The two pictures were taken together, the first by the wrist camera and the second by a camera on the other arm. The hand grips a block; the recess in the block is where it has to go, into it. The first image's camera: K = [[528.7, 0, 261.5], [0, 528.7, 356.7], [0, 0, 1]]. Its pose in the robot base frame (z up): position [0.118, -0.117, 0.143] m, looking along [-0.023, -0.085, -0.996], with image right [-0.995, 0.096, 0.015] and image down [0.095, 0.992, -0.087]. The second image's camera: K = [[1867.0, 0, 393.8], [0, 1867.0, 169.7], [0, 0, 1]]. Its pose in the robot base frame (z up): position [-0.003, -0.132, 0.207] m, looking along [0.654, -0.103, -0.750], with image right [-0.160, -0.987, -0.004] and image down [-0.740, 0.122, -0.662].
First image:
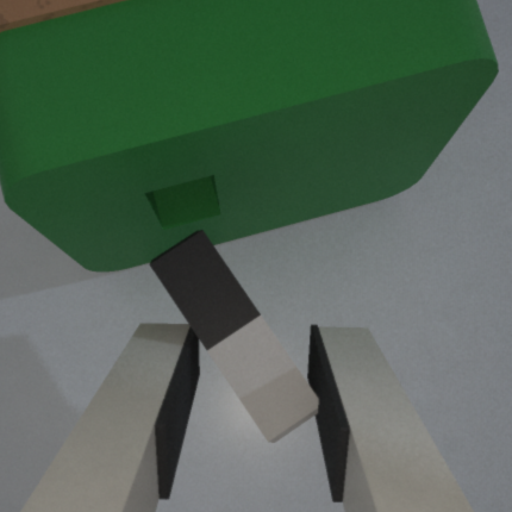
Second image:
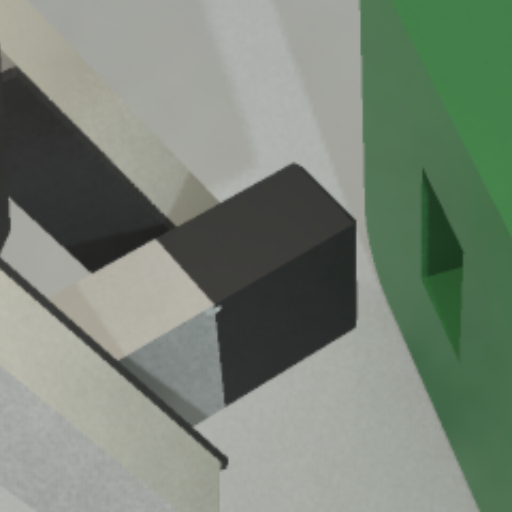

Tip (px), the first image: x=181, y=258
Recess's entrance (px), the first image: x=186, y=205
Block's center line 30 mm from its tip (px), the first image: x=269, y=389
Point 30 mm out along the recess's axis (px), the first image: x=226, y=347
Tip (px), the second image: x=331, y=243
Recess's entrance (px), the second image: x=440, y=265
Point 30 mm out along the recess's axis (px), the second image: x=186, y=337
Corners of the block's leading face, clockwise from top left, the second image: x=304, y=167, x=356, y=220, x=357, y=315, x=308, y=264
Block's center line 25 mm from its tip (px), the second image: x=142, y=353
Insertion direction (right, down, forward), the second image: [0.94, -0.25, 0.22]
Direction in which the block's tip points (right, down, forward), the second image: [0.79, -0.45, 0.41]
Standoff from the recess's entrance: 11.9 mm
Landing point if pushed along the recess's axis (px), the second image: x=430, y=216
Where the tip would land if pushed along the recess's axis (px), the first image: x=165, y=200
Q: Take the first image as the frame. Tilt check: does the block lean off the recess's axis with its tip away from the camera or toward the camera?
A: Away
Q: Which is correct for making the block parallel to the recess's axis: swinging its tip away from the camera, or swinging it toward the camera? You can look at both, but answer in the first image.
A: Toward
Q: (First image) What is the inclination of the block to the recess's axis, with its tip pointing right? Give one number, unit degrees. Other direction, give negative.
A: -18
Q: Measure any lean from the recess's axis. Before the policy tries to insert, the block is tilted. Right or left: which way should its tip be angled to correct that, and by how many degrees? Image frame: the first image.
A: Right, 18 degrees
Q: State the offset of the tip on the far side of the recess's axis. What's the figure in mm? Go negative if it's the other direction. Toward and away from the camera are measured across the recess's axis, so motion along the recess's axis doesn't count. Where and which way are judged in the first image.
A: -4.7
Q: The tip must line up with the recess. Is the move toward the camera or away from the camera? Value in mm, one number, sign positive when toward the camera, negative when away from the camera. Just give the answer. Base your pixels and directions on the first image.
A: -4.7
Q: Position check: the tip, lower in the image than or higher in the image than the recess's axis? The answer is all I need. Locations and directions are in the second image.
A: Higher
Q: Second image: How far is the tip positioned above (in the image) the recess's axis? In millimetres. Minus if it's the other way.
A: 5.8
